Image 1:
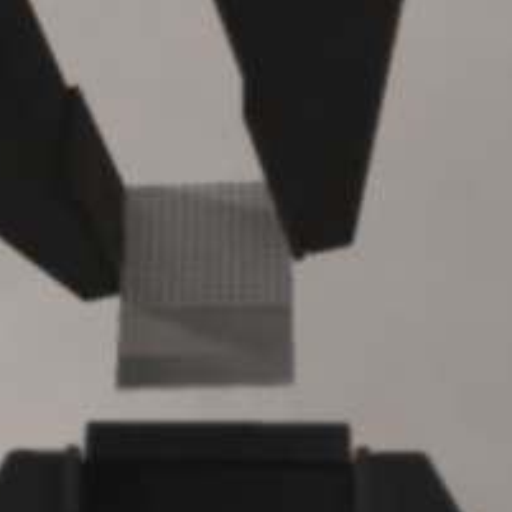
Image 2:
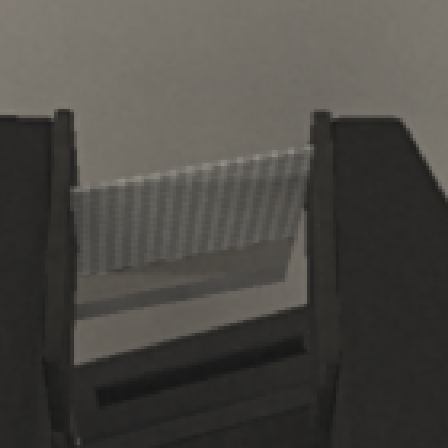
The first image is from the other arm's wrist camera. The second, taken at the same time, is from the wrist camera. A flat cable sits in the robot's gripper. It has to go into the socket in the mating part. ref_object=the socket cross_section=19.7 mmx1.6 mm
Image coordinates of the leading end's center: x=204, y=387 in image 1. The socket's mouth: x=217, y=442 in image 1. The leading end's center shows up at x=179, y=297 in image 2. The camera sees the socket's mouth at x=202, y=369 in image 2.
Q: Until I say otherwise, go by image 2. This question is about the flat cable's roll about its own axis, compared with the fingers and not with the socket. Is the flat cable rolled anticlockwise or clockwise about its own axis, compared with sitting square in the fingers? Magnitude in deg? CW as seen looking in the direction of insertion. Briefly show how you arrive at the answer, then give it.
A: Across its leading end, its midline runs from x=74, y=316 to x=282, y=277
Square in the fingers, that would run from x=72, y=294 to x=285, y=299
So it's rolled about 13° anticlockwise
Final answer: 13° anticlockwise
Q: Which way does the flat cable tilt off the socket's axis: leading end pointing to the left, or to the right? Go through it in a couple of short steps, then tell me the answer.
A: Leading end at x=179, y=297
20 mm back along its center line: x=191, y=205
If it were straight, that would be at x=181, y=178
The difference has a component of 10.5 px to the right
At about 12.82 px/mm, that's 10.5 / 12.82 = 0.8 mm
Its rear end leans asin(0.8 / 20) = 2° that way, so its leading end points to the left
Final answer: Left
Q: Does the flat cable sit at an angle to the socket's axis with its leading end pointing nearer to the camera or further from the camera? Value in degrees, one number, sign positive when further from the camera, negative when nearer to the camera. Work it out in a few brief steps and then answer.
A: If it were straight, the flat cable would be seen about 28° from end-on
It's seen about 21° from end-on
Its rear end leans 28 - 21 = 7° nearer to the camera, so its leading end points further from the camera
Final answer: 7
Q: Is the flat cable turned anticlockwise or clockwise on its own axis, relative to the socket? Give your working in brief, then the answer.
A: Across its leading end, its midline runs from x=74, y=316 to x=282, y=277
Matched to the socket, that would run from x=76, y=323 to x=280, y=271
So it's rolled about 4° clockwise
Final answer: Clockwise
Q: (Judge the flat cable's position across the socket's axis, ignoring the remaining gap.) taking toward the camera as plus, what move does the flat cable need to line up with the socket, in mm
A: +2.5 mm
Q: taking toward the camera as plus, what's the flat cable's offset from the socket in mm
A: -2.5 mm
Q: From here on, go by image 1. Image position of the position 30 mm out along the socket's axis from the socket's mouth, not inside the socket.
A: x=219, y=225
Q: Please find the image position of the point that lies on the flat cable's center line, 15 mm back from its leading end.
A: x=206, y=270
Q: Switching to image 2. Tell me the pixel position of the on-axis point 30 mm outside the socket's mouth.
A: x=211, y=203
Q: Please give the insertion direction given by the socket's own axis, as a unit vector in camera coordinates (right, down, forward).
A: [-0.01, 0.50, 0.87]
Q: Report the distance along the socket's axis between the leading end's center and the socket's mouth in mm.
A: 9.4 mm
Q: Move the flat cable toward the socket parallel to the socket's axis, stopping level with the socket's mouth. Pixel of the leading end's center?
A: x=178, y=344
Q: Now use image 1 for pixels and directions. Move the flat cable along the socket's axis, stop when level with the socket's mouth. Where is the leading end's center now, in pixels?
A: x=203, y=460
